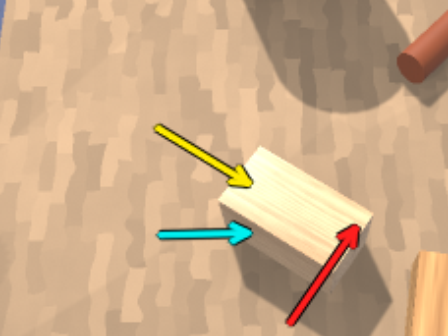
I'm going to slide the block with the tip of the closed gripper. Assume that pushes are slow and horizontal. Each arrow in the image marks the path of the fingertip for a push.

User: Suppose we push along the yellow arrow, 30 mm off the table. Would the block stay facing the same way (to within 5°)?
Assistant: Yes.
